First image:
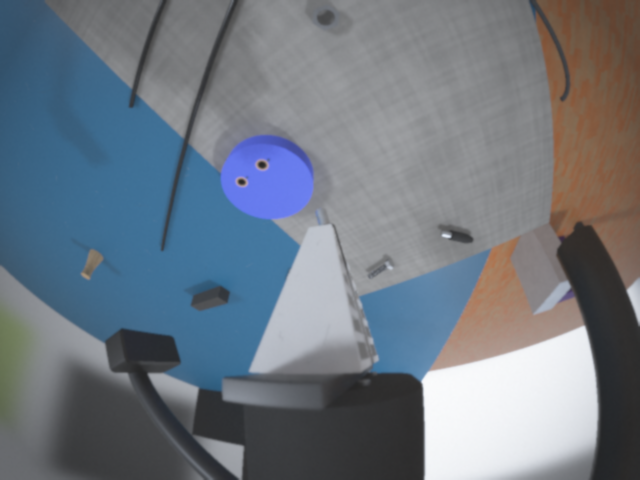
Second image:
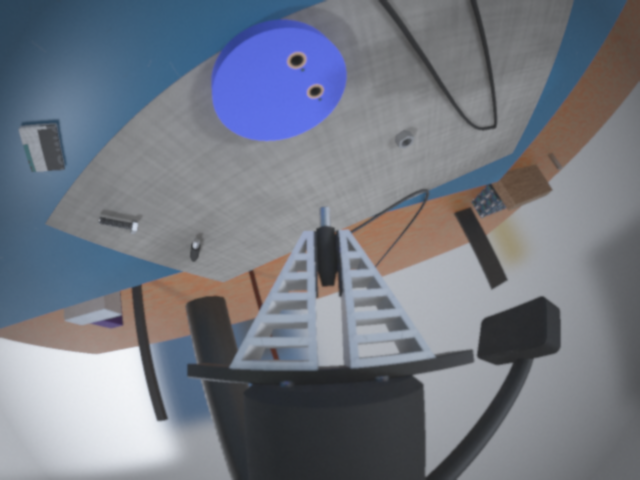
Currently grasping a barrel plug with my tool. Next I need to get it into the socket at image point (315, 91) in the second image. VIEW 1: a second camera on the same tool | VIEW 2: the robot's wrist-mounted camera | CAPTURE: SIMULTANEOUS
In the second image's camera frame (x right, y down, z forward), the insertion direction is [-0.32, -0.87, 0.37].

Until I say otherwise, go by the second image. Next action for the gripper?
Tilt the barrel plug's tail end 19° right and 5° closer to the camera, pivoting on its tip. Shift the barrel plug 0.020 m right and 0.032 m closer to the camera. Then slide it straight in.
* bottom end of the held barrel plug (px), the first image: (320, 210)
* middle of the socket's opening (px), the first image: (262, 165)
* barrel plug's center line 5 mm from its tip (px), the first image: (322, 218)
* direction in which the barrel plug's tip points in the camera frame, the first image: [-0.23, -0.86, 0.46]
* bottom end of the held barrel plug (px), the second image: (324, 207)
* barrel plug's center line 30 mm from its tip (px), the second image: (327, 268)
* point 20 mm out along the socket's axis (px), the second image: (329, 115)
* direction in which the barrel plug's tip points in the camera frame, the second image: [-0.04, -0.97, 0.23]
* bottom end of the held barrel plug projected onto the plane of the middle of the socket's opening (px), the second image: (299, 146)
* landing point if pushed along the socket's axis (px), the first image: (321, 163)
